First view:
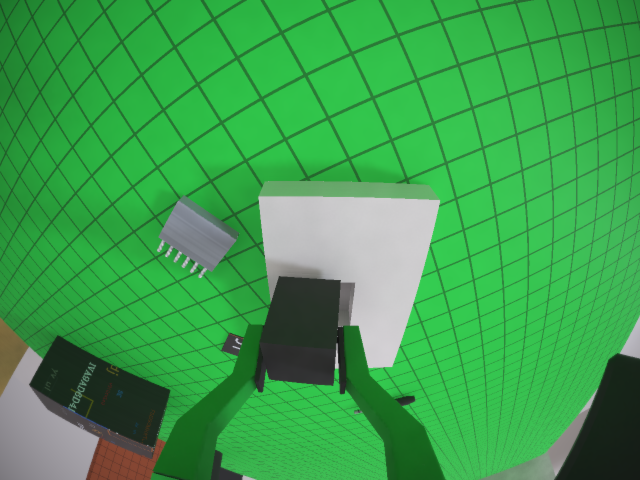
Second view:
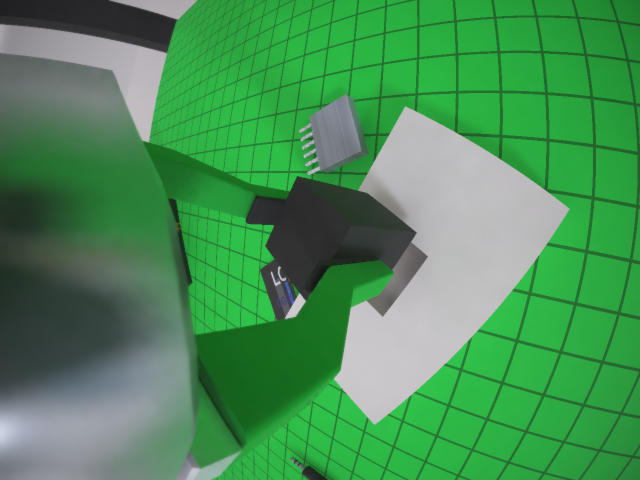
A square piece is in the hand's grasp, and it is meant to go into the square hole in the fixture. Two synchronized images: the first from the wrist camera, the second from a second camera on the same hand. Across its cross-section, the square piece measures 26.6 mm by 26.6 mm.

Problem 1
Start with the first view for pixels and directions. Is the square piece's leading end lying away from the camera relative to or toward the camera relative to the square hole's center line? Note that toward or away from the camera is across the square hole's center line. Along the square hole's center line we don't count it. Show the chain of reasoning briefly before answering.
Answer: The first view: leading end at [310, 300], square hole at [320, 305]
The second view: leading end at [372, 241], square hole at [376, 262]
Let g be the gap along the axis, d the offset away from the first view's camera, and s the offset to the right in the first view
s ≈ -5.0 mm
In the first view it looks -2.6 mm out along the axis: 0.73 g + 0.69 d + 0.02 s = -2.6
In the second view it looks -8.3 mm across the axis (down is positive): 0.67 d + 0.74 s = -8.3
Solving: g = 3.1 mm, d = -6.9 mm
Answer: Toward
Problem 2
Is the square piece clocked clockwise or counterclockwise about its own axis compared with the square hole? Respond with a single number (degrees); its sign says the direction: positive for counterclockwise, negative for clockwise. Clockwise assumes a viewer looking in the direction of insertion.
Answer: 1
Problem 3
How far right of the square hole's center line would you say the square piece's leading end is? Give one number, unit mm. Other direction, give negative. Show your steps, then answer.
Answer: Leading end at [310, 300], square hole at [320, 305]
Gap along the axis ≈ 3.0 mm
Pushed straight in, it lands at [310, 295]
Its miss has a component of 10.7 px left
Scale that way ≈ 2.14 px/mm
Offset = 10.7 / 2.14 = 5.0 mm
Answer: -5.0
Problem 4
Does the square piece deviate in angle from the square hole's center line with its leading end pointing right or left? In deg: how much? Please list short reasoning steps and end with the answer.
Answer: Leading end at [310, 300]
30 mm back along its center line: [301, 354]
If it were straight, that would be at [308, 354]
The difference has a component of 7.3 px left
At about 2.61 px/mm, that's 7.3 / 2.61 = 2.8 mm
Its back end leans asin(2.8 / 30) = 5° that way, so its leading end points right
Answer: Right, 5°
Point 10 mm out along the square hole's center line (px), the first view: [320, 321]
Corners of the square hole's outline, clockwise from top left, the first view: [287, 281], [355, 282], [350, 325], [290, 325]
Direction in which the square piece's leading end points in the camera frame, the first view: [0.09, -0.56, 0.82]
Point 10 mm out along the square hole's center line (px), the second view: [362, 265]
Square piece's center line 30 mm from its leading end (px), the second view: [315, 237]
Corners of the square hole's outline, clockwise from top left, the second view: [369, 208], [428, 256], [382, 316], [333, 267]
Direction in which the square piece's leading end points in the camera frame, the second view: [0.71, 0.03, 0.70]
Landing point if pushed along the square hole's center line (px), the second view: [376, 240]
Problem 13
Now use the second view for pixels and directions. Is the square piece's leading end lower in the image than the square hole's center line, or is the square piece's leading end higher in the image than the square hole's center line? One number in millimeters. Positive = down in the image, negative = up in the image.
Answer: -8.4
